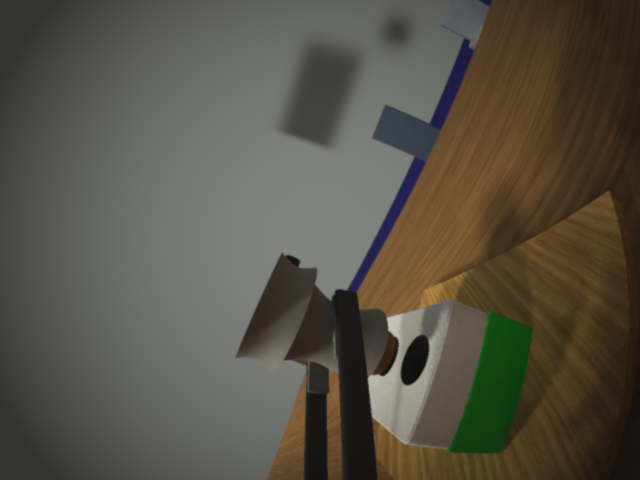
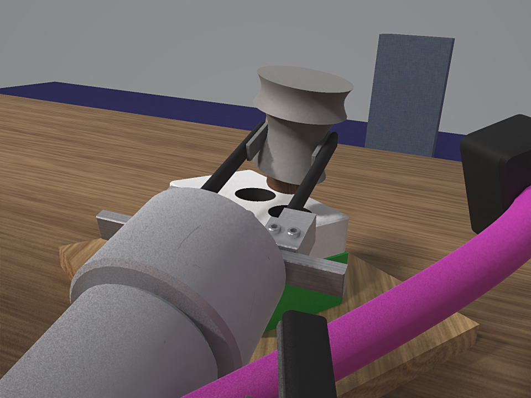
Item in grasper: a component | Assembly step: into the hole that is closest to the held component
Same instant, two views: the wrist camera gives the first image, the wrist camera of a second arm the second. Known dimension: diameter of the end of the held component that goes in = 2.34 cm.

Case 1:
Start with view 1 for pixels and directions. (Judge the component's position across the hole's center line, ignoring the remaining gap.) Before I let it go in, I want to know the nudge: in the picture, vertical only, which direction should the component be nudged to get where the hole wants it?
Up
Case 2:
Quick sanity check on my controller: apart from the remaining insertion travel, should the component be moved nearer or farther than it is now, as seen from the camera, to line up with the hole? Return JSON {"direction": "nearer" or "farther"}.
{"direction": "nearer"}
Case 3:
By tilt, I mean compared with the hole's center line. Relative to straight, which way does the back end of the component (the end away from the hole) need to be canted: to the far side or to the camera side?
Far side
